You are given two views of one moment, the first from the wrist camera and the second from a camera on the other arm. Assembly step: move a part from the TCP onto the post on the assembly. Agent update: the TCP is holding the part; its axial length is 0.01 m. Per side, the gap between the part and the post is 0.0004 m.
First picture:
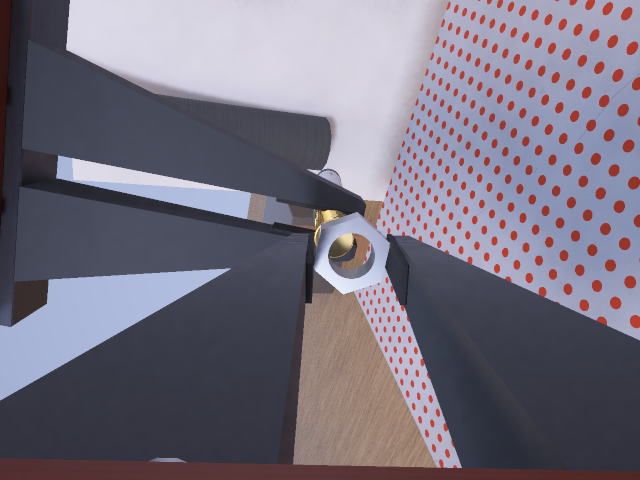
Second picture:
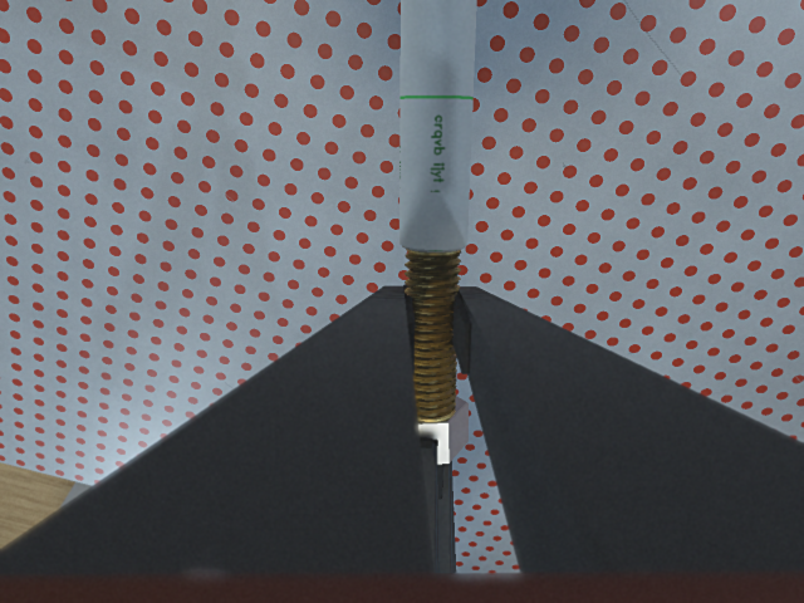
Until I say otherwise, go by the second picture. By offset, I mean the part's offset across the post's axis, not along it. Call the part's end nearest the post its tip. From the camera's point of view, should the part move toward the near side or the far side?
Toward the near side.

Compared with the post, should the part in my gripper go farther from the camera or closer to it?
It should go closer to the camera.

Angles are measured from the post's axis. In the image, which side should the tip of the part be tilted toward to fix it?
Right

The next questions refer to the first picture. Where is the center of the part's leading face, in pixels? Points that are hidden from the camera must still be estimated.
[349, 248]

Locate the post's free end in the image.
[334, 239]

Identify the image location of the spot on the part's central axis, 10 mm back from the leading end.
[351, 256]

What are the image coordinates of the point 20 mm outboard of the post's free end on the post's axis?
[336, 257]

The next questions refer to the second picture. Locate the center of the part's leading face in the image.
[420, 403]

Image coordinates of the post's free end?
[429, 410]

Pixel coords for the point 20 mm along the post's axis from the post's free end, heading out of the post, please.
[427, 488]

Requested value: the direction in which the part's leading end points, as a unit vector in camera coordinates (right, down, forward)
[-0.04, -0.96, -0.27]

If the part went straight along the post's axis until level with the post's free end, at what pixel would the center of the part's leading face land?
[420, 401]

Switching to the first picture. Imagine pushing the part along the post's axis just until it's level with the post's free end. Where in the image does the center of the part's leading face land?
[349, 247]

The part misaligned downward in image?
Yes

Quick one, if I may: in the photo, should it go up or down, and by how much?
Up, 2.7 mm
